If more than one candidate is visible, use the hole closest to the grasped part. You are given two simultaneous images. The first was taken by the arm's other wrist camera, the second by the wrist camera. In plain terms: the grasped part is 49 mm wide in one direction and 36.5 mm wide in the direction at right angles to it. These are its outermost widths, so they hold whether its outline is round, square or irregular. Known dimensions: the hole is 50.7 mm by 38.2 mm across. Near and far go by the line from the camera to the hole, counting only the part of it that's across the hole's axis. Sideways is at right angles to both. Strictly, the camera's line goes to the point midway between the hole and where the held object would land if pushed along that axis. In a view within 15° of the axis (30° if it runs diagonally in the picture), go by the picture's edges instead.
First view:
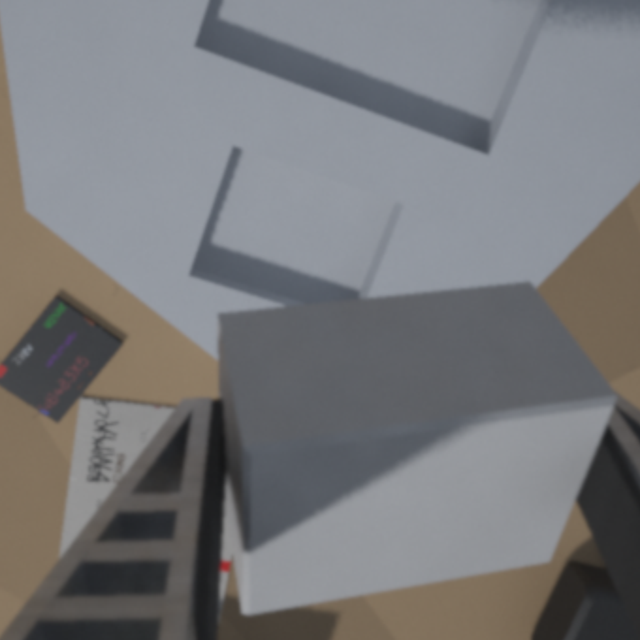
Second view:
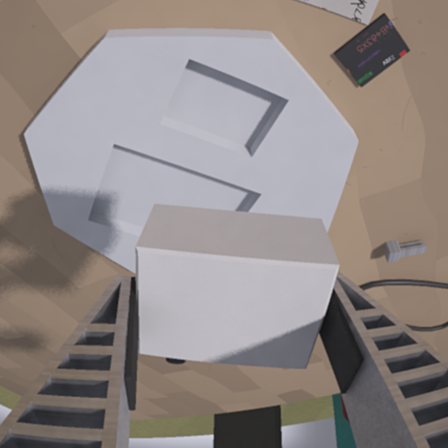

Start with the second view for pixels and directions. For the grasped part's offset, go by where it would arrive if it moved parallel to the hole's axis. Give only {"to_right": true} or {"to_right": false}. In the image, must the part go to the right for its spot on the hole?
{"to_right": false}
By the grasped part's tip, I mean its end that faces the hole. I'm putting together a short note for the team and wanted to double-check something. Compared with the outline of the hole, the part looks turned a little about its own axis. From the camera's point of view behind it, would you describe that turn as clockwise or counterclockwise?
Counterclockwise
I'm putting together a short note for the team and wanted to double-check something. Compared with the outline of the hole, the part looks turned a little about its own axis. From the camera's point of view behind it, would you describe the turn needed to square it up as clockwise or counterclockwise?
Clockwise
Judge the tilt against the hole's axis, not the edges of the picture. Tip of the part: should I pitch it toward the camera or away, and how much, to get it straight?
Toward, 21°
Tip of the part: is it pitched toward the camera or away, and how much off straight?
Away, 21°
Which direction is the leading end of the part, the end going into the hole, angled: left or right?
right
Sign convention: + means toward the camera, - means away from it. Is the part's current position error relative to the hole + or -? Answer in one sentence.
The error is +.
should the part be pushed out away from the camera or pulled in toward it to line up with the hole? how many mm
pushed out away from the camera, 1.5 mm
